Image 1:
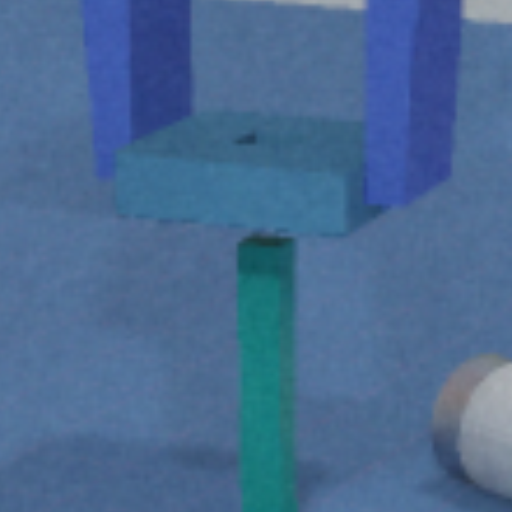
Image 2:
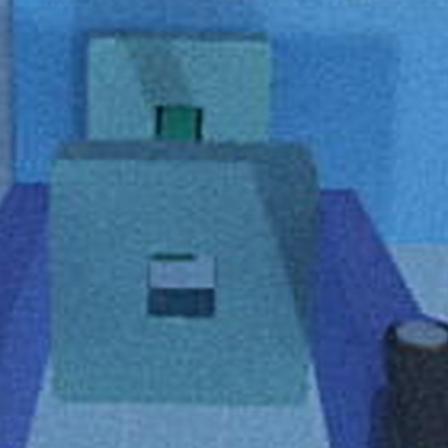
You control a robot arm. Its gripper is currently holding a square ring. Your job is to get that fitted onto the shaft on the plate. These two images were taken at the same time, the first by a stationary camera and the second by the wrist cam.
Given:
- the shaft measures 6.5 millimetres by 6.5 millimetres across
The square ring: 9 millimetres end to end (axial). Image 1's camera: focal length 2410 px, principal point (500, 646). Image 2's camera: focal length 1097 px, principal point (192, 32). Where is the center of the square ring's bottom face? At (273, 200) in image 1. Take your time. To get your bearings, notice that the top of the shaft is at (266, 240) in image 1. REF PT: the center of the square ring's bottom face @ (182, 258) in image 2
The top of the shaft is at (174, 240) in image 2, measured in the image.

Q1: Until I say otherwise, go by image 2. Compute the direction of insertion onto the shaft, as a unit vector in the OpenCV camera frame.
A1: [0.00, -0.22, 0.98]

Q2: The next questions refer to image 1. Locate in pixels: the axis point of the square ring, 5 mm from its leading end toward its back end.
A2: (272, 166)

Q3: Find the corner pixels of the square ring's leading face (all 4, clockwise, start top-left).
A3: (111, 215), (209, 166), (425, 187), (344, 239)

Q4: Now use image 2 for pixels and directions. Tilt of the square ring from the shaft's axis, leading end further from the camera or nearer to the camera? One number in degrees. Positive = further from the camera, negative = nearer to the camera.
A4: 0

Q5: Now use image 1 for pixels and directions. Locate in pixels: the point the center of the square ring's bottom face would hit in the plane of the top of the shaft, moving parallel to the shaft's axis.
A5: (273, 241)

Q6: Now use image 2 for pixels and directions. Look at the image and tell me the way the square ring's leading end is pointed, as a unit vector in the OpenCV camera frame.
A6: [0.00, -0.22, 0.97]

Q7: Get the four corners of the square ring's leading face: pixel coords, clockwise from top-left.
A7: (57, 137), (312, 142), (301, 372), (59, 368)

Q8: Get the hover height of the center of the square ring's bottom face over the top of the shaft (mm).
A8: 5.9 mm

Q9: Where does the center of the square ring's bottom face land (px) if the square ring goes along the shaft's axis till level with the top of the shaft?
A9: (182, 240)

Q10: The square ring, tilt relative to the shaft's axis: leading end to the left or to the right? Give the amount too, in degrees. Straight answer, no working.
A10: 0°

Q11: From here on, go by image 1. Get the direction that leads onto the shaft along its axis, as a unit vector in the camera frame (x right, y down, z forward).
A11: [-0.03, 0.92, 0.39]

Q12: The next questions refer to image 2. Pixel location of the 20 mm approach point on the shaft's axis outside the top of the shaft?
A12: (172, 304)

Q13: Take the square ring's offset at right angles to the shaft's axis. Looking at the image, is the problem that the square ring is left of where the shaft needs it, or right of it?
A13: It's right of it.

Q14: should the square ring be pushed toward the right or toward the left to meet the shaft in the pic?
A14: toward the left

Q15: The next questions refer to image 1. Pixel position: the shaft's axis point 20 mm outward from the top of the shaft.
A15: (264, 101)
